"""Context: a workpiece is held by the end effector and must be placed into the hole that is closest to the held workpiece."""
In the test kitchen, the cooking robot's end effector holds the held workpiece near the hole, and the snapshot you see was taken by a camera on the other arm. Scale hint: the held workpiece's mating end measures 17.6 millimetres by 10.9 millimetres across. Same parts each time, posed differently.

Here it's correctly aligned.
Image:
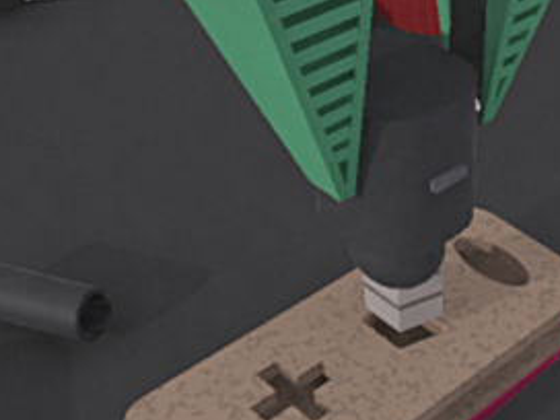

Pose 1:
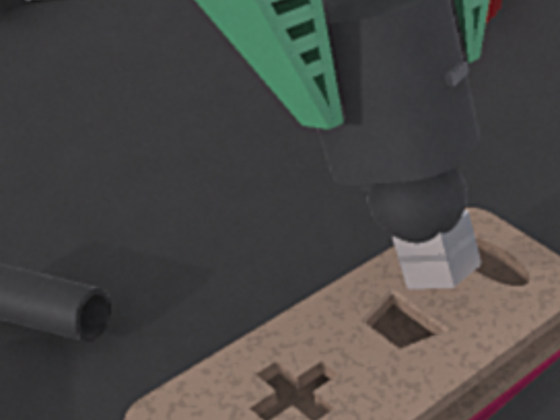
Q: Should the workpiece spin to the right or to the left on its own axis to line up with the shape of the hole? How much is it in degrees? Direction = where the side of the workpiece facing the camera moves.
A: Left, 26 deg
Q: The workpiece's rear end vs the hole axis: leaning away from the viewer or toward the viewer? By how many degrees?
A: Away, 16 deg
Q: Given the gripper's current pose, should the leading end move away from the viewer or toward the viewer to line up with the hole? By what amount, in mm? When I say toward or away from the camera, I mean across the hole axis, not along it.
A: Toward, 1.8 mm
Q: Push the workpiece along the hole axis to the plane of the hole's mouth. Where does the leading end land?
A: (439, 315)

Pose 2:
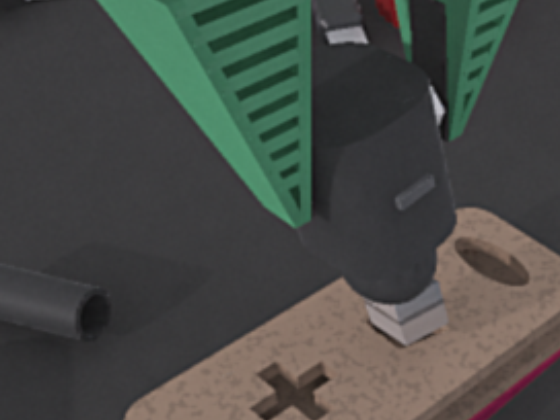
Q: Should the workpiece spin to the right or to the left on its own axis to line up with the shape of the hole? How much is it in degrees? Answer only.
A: 0 deg
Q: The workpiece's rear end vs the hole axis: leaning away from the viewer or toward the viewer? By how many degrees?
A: Toward, 2 deg
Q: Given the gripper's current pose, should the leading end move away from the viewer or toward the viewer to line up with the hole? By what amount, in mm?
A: Away, 6.1 mm
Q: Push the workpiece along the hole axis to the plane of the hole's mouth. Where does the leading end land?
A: (406, 339)

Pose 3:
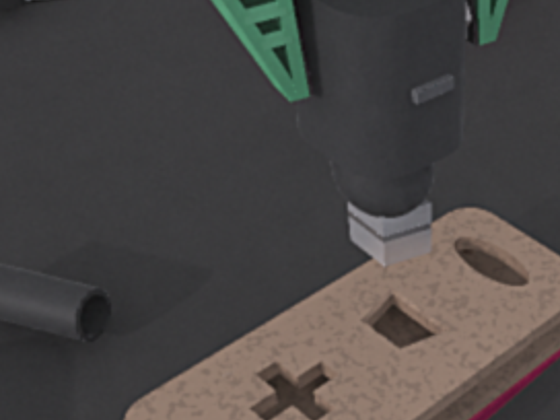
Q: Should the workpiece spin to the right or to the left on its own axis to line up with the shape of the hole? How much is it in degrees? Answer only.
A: Right, 3 deg
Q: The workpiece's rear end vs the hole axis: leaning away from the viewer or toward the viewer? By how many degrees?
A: 0 deg
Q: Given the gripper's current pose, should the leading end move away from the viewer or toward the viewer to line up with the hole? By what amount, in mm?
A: Toward, 1.3 mm
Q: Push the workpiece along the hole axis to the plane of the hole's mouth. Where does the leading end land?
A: (390, 318)
